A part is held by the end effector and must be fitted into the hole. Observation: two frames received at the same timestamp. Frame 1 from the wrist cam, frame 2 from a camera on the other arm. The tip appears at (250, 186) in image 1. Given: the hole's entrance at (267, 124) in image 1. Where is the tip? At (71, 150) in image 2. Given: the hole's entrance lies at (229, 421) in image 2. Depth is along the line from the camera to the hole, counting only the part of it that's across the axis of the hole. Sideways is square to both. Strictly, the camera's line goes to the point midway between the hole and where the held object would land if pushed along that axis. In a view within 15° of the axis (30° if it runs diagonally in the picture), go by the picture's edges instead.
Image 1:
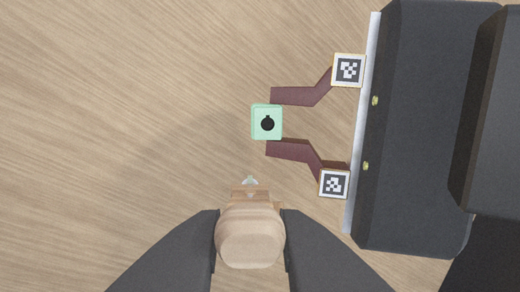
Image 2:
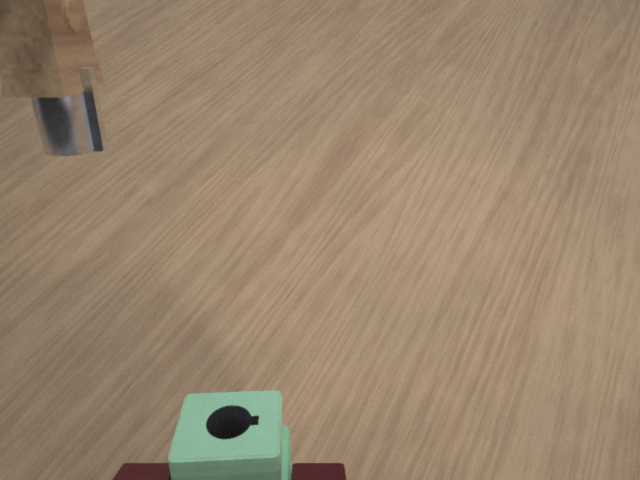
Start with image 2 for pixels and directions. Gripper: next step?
Move the part 17 mm right and 16 mm toward the camera. Then slide it straight in.
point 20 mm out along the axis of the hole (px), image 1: (269, 128)
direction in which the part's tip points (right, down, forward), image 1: [-0.03, -0.18, 0.98]
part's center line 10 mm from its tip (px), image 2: (56, 79)
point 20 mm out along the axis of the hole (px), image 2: (219, 324)
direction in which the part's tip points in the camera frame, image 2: [-0.01, 0.91, 0.41]
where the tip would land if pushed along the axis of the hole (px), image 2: (121, 388)
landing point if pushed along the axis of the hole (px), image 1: (250, 161)
